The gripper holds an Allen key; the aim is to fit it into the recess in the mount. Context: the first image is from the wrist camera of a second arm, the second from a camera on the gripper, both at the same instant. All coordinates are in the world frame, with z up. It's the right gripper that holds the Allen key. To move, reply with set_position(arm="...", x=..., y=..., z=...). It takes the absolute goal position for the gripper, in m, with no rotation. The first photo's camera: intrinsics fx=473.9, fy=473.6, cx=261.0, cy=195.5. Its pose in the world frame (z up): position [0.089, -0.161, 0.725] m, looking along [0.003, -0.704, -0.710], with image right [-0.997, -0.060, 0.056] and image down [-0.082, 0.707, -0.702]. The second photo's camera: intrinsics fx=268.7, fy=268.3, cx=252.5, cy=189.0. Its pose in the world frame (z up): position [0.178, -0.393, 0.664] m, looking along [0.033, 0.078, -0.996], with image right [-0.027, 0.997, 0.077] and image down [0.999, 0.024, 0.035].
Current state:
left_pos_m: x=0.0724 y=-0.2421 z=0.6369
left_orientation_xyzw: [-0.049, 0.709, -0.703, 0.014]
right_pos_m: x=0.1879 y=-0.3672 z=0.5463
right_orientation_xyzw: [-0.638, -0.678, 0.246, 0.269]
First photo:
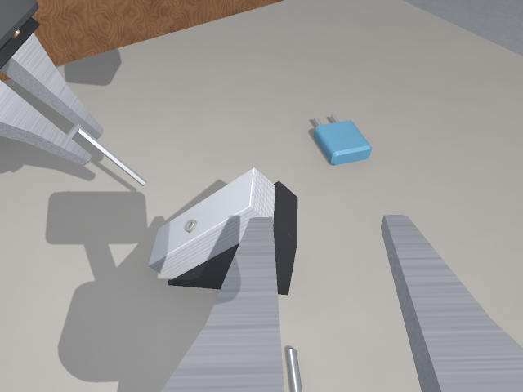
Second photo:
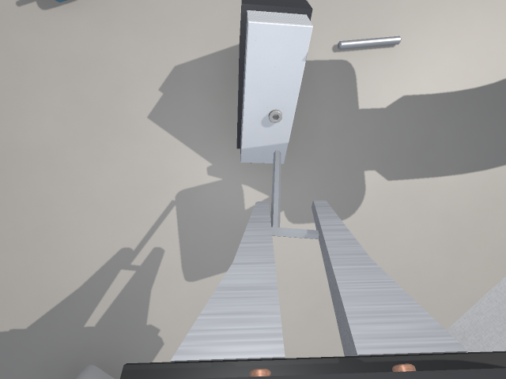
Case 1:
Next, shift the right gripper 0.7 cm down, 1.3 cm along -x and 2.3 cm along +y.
set_position(arm="right", x=0.1749, y=-0.3442, z=0.5393)
